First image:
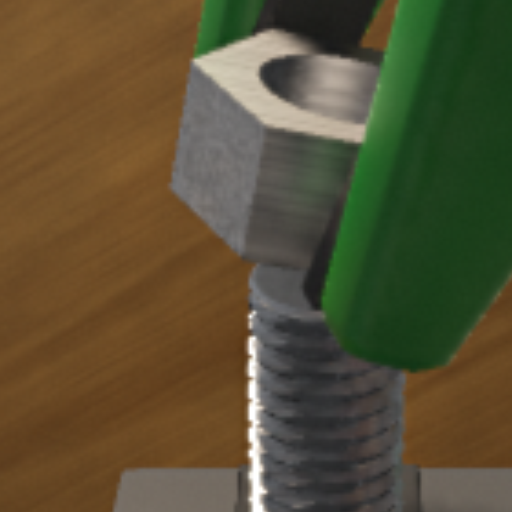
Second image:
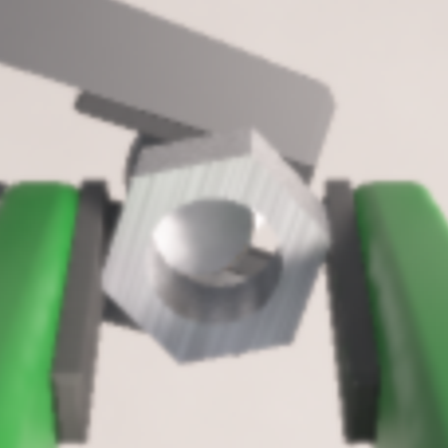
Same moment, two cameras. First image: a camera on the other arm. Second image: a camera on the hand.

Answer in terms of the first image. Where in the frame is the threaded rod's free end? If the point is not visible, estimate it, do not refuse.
[327, 276]

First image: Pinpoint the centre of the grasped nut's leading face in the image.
[319, 220]

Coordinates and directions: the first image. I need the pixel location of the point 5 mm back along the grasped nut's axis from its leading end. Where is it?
[339, 125]

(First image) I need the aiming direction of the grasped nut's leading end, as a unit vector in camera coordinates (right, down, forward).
[-0.19, 0.82, 0.54]

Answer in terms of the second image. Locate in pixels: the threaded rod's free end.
[198, 222]

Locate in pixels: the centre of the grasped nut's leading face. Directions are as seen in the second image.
[217, 227]

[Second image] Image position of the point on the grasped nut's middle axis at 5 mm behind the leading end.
[215, 252]

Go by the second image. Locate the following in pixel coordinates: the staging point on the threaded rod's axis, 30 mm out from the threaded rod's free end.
[189, 306]

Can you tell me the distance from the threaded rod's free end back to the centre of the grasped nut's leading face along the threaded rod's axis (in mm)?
2.4

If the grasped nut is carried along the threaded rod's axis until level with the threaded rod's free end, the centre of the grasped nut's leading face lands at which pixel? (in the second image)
[217, 222]

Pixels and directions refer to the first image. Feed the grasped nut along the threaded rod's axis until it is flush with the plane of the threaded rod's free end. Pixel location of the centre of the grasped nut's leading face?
[319, 264]

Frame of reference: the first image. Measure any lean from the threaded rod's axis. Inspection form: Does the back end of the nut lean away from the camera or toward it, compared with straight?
The back end leans 2.1° away from the camera.

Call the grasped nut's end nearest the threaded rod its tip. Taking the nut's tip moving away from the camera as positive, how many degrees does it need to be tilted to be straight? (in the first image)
2.1°

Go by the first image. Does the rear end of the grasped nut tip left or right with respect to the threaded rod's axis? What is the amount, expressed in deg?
11.1° right

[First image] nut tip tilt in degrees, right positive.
-11.1

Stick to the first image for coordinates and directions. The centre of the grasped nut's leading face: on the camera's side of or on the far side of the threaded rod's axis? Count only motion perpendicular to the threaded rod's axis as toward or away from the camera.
Far side

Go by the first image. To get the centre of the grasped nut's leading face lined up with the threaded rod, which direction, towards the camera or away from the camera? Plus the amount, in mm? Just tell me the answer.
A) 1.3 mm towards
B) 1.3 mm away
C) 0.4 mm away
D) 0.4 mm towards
A
